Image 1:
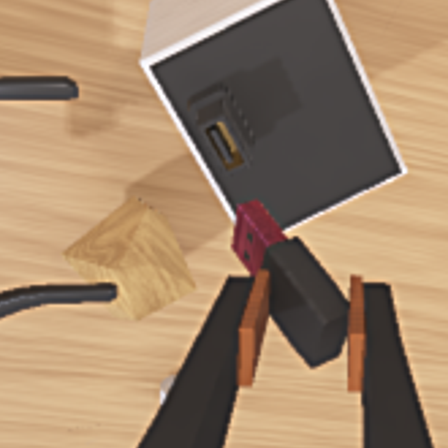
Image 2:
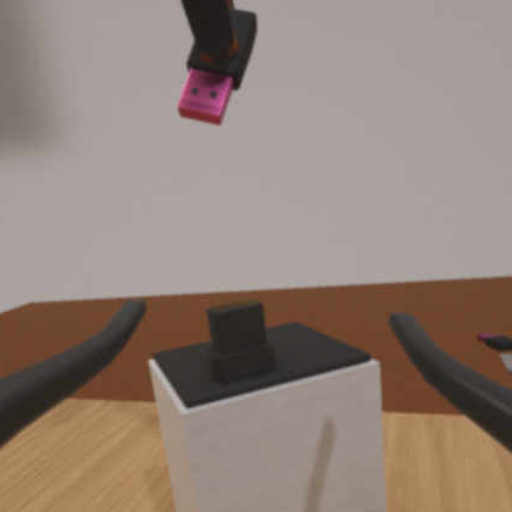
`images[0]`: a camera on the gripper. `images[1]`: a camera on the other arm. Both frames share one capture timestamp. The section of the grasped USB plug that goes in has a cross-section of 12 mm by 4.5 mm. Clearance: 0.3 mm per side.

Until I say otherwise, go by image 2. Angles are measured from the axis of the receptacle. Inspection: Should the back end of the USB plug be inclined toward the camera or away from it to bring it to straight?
The back end should be inclined 24° toward the camera.
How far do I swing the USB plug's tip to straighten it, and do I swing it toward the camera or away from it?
24°, away from the camera
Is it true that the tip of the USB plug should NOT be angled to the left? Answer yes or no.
yes
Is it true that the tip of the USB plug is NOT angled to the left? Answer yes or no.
no
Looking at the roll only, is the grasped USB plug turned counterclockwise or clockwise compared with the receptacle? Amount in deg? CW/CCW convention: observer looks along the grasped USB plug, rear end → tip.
28° clockwise
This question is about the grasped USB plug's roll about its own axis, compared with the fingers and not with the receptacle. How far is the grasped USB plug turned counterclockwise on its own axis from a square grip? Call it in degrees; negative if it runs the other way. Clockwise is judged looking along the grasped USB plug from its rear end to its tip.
-12
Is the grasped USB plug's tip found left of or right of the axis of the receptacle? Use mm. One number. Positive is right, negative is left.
-3.0
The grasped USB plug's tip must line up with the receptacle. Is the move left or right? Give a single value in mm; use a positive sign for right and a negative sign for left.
3.0
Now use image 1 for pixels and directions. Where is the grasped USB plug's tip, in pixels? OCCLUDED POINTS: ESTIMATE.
(243, 223)
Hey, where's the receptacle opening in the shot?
(224, 146)
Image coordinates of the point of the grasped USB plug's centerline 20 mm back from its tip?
(298, 296)
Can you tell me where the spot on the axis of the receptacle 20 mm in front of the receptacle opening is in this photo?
(229, 176)
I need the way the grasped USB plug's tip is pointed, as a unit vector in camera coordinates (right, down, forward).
[-0.56, -0.68, 0.48]
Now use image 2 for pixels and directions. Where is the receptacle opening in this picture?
(234, 305)
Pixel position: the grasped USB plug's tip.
(198, 116)
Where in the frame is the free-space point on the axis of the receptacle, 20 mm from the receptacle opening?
(225, 237)
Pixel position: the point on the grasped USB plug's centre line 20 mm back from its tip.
(221, 52)
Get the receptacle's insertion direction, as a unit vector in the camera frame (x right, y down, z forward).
[0.13, 0.95, 0.27]
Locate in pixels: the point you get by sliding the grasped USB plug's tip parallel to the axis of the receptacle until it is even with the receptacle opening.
(224, 305)
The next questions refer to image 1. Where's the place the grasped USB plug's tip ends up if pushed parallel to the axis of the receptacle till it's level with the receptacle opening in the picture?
(228, 134)
